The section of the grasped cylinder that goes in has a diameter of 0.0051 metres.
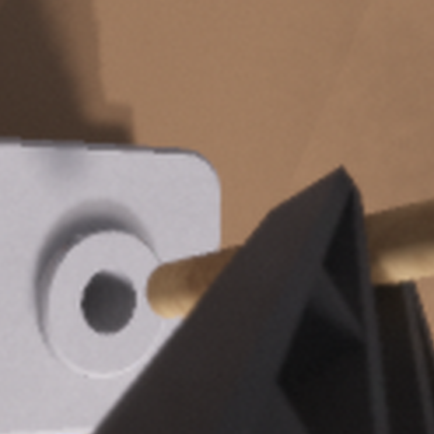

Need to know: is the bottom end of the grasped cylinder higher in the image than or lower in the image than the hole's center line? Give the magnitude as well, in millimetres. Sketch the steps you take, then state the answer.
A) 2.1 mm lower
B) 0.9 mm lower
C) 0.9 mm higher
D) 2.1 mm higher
Leading end at (169, 290), hole at (109, 301)
Gap along the axis ≈ 11.2 mm
Pushed straight in, it lands at (119, 291)
Its miss has a component of 9.3 px up in the image
Scale that way ≈ 10.46 px/mm
Offset = 9.3 / 10.46 = 0.9 mm
Final answer: C

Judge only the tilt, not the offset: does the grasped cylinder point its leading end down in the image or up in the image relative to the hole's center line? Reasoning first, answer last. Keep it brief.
Leading end at (169, 290)
30 mm back along its center line: (324, 258)
If it were straight, that would be at (340, 284)
The difference has a component of 25.9 px up in the image
At about 13.27 px/mm, that's 25.9 / 13.27 = 2.0 mm
Its back end leans asin(2.0 / 30) = 4° that way, so its leading end points down in the image
Final answer: Down

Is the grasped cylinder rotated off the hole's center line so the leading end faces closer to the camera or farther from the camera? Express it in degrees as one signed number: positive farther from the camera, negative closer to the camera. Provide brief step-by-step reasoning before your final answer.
Leading end at (169, 290)
30 mm back along its center line: (324, 258)
If it were straight, that would be at (340, 284)
The difference has a component of 14.3 px closer to the camera
At about 10.09 px/mm, that's 14.3 / 10.09 = 1.4 mm
Its back end leans asin(1.4 / 30) = 3° that way, so its leading end points farther from the camera
Final answer: 3

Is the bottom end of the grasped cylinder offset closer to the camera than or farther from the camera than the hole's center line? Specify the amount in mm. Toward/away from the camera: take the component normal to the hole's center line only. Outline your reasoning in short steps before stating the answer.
Leading end at (169, 290), hole at (109, 301)
Gap along the axis ≈ 11.2 mm
Pushed straight in, it lands at (119, 291)
Its miss has a component of 10.3 px farther from the camera
Scale that way ≈ 8.72 px/mm
Offset = 10.3 / 8.72 = 1.2 mm
Final answer: 1.2 mm farther

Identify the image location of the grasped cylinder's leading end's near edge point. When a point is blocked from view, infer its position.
(145, 290)

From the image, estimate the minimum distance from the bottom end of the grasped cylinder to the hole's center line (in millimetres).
1.5
